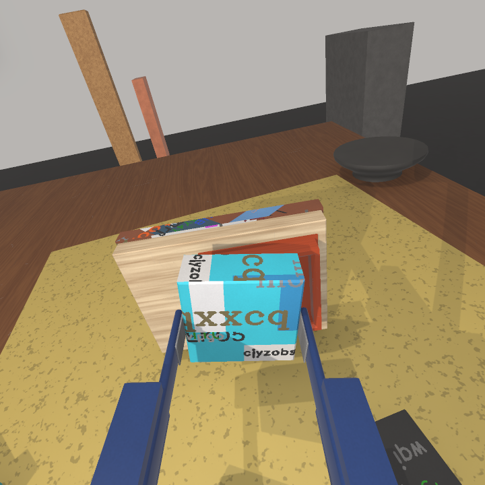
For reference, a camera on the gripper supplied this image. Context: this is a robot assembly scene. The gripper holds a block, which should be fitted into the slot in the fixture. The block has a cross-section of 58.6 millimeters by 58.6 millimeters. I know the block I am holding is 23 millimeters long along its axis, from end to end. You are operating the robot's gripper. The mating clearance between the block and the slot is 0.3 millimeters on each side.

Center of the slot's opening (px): (266,301)
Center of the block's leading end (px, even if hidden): (241,295)
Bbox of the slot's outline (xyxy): [210, 257, 314, 338]
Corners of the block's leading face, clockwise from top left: (185,255), (295,253), (287,328), (196,329)
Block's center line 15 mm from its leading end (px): (241,314)
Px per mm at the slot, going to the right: 1.6
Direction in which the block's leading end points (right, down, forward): [-0.02, -0.56, 0.83]
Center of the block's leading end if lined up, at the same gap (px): (268,314)
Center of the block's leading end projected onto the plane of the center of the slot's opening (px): (240,283)

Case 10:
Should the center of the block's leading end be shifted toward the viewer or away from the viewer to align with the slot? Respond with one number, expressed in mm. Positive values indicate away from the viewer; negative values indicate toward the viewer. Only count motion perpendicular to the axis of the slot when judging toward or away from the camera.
+17.7

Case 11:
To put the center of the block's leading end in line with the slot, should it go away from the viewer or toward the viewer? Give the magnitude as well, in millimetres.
17.7 mm away

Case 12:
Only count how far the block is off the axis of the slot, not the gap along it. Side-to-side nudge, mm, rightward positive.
14.8 mm

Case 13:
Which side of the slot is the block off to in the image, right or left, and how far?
Left, 14.8 mm

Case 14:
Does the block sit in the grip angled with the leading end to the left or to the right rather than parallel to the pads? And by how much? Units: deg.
0.0°

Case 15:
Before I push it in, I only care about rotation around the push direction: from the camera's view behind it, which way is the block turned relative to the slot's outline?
Clockwise

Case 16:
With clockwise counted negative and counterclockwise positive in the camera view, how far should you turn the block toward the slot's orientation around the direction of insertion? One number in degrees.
+9.1°
